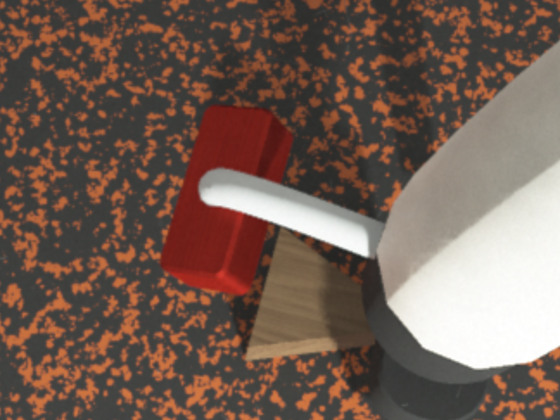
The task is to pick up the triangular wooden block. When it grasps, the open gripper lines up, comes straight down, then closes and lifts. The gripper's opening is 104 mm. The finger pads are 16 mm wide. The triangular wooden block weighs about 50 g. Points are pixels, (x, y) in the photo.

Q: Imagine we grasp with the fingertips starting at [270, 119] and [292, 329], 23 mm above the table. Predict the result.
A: A finger hits the triangular wooden block on the way in.
